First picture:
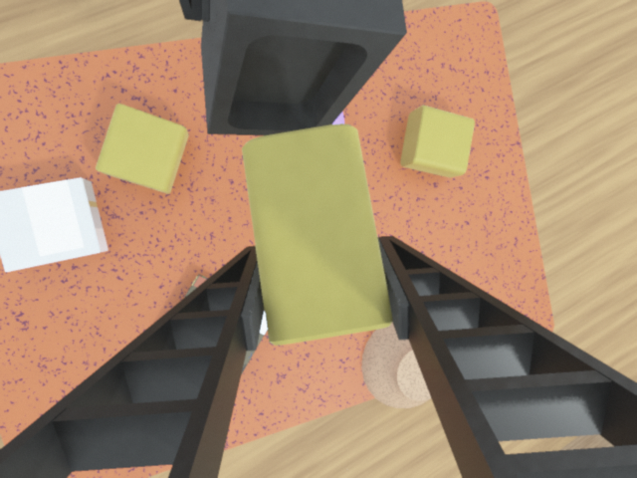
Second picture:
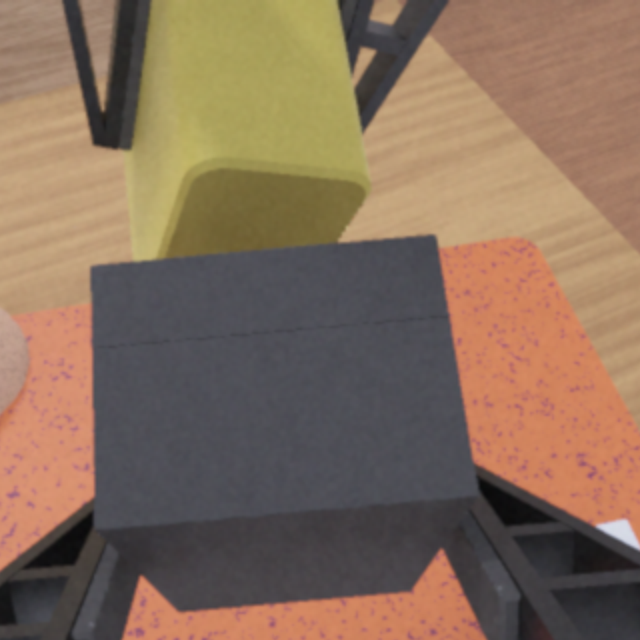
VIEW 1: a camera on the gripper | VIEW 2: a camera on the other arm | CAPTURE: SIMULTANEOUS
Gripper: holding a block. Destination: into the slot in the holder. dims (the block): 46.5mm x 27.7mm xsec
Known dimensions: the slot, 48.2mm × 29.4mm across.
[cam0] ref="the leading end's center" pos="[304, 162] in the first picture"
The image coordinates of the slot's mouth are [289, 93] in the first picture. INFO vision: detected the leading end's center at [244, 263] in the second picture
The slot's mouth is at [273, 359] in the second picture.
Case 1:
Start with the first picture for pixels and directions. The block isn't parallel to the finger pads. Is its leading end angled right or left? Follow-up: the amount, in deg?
5 deg left

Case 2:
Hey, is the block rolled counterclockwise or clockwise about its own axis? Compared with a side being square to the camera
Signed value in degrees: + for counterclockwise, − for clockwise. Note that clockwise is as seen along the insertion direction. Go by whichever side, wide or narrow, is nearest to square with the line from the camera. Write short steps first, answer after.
Across its leading end, its midline runs from [258, 170] to [349, 155]
Square to the camera, that would run from [258, 170] to [349, 155]
So it's rolled about 0°
So: 0

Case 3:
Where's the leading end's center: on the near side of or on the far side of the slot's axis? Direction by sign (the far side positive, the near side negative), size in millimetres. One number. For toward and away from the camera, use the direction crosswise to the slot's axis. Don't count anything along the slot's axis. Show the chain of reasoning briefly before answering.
The first picture: leading end at [304, 162], slot at [289, 93]
The second picture: leading end at [244, 263], slot at [273, 359]
Let g be the gap along the axis, d the offset away from the first picture's camera, and s the offset to the right in the first picture
s ≈ 2.0 mm
In the first picture it looks 18.4 mm out along the axis: 0.89 g + 0.47 d = 18.4
In the second picture it looks 15.4 mm out along the axis: 0.9 g - 0.41 d + 0.14 s = 15.4
Solving: g = 18.6 mm, d = 3.9 mm
So: +3.9

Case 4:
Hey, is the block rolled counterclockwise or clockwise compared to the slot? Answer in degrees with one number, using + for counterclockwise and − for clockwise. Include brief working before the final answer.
Across its leading end, its midline runs from [258, 170] to [349, 155]
Matched to the slot, that would run from [258, 164] to [346, 161]
So it's rolled about 20° counterclockwise
So: +20

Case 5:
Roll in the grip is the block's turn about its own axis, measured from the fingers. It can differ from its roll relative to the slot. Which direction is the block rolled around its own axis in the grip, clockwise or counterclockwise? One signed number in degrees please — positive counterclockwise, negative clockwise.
+1

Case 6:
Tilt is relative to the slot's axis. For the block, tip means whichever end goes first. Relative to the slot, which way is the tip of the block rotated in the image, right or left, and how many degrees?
Left, 3 degrees

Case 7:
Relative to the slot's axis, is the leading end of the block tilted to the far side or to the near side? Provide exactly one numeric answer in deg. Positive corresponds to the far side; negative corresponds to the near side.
+1
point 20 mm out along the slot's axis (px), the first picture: [296, 163]
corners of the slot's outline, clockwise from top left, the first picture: [250, 32], [376, 46], [312, 131], [225, 128]
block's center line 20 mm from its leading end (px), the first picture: [315, 232]
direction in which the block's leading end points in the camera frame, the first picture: [-0.16, -0.98, 0.15]
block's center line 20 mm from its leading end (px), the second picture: [229, 157]
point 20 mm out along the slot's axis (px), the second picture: [262, 242]
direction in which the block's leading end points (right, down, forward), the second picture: [0.13, 0.95, -0.28]
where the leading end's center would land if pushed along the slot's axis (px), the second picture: [252, 370]
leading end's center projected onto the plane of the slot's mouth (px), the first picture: [297, 100]
